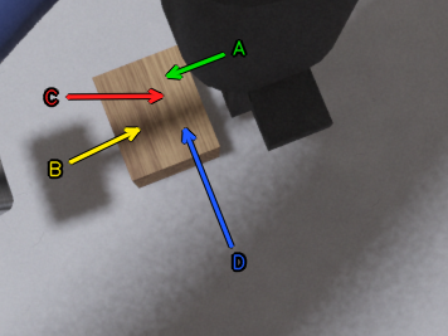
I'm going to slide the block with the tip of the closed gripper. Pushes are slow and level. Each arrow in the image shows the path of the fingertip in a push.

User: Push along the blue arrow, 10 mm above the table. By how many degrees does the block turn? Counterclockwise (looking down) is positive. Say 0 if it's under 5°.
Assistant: 10
